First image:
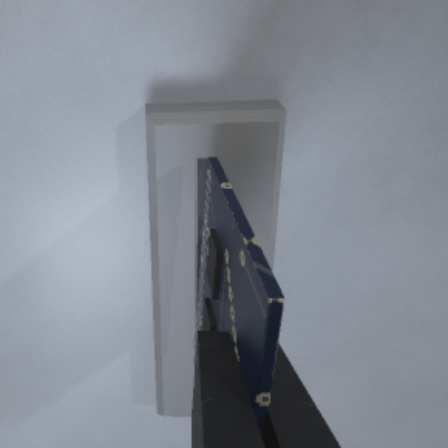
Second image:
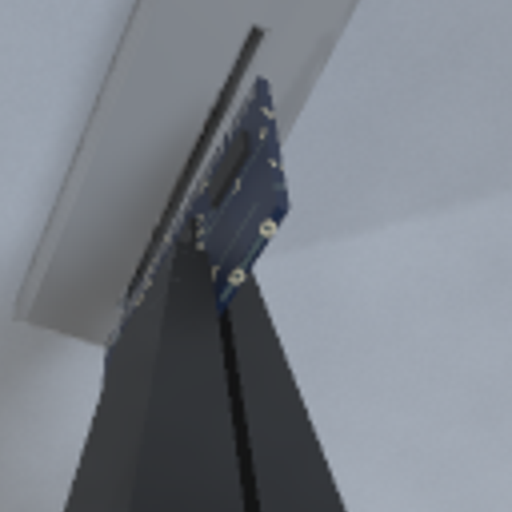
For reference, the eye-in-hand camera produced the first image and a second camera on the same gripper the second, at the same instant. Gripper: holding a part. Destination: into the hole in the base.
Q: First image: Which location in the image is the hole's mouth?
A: [202, 262]
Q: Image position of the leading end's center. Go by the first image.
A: [204, 267]
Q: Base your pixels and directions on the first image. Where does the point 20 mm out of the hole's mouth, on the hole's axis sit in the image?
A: [217, 345]
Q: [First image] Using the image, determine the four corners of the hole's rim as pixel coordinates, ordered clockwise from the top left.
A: [198, 160], [208, 160], [205, 346], [196, 345]
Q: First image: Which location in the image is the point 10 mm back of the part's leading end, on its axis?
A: [213, 307]
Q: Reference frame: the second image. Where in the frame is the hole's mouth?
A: [185, 183]
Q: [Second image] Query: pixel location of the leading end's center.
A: [180, 222]
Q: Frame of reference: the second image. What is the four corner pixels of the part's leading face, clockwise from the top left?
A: [255, 78], [266, 83], [117, 342], [107, 339]
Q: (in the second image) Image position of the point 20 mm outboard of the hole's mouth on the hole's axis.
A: [193, 255]
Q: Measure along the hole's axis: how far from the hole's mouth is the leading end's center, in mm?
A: 5.6 mm
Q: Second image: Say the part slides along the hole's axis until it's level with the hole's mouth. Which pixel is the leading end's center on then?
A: [178, 203]
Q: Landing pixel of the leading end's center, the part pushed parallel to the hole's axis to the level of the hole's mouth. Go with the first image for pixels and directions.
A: [200, 248]
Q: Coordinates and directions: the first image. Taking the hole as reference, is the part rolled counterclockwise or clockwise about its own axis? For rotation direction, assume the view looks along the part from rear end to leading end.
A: clockwise
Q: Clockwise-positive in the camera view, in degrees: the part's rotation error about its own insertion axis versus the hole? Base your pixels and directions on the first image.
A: 3°
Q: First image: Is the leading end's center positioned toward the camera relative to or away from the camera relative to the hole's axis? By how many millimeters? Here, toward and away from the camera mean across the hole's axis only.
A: 3.5 mm toward
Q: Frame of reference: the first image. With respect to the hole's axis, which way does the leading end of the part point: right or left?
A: left
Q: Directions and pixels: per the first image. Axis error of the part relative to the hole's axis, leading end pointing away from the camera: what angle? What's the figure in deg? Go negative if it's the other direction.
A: 1
